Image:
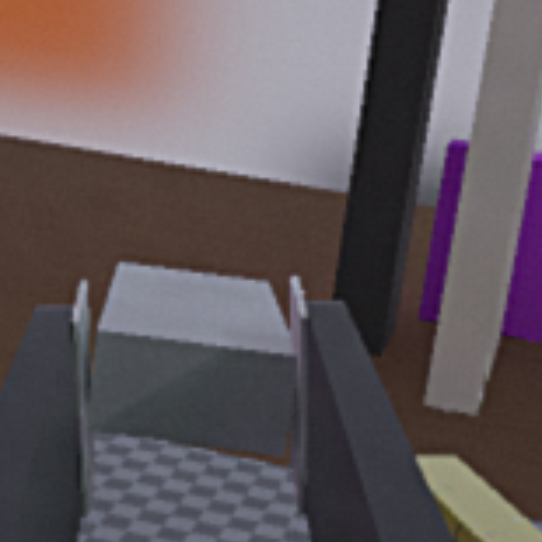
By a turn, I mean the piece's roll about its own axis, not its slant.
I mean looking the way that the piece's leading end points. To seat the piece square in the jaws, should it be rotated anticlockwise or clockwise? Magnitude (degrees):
Anticlockwise, 8.8 degrees

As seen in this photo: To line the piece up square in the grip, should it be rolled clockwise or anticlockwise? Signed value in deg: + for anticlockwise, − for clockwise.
8.8

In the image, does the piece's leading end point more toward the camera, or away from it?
Away

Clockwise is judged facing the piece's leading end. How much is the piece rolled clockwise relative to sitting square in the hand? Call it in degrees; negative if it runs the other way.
-8.8

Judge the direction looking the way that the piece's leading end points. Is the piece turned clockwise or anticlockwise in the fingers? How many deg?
Clockwise, 8.8 degrees
